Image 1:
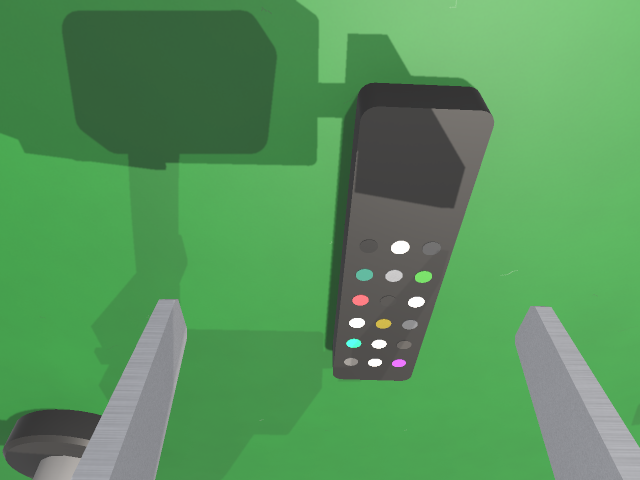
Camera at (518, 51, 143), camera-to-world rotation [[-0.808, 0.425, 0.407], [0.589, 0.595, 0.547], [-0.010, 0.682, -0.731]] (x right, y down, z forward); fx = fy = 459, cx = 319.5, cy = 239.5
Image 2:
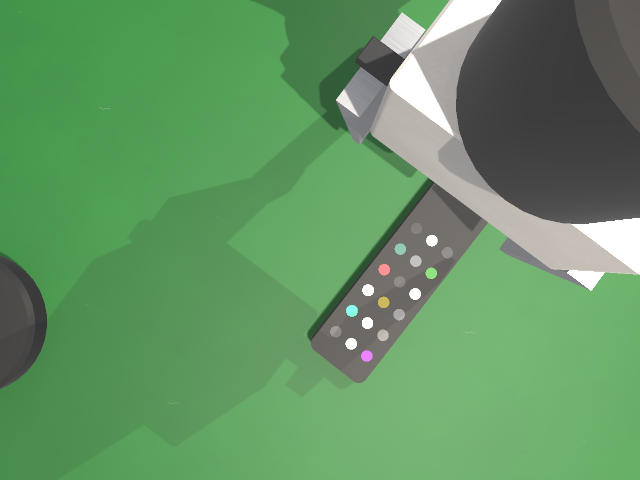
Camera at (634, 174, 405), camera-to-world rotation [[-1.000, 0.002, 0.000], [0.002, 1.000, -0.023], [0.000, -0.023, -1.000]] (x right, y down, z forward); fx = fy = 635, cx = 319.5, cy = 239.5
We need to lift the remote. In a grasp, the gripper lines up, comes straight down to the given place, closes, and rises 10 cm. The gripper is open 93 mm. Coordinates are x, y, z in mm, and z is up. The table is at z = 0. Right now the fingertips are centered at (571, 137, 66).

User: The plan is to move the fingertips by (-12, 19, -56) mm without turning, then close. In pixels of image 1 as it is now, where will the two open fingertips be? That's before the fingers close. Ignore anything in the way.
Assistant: (278, 208) and (526, 213)

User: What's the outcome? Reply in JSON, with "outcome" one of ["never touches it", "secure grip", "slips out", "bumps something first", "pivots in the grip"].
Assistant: {"outcome": "secure grip"}

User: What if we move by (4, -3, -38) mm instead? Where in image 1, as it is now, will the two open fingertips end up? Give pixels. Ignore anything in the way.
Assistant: (193, 224) and (472, 229)

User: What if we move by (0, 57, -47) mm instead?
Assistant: (311, 292) and (534, 297)

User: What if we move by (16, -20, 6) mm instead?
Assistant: (73, 316) and (440, 323)

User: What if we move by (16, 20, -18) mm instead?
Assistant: (207, 318) and (480, 323)

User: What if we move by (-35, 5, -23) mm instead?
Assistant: (298, 216) and (624, 222)

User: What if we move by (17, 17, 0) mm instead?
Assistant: (186, 362) and (486, 368)

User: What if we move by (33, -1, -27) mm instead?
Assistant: (132, 284) and (402, 289)

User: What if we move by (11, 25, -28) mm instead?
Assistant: (232, 299) and (492, 303)
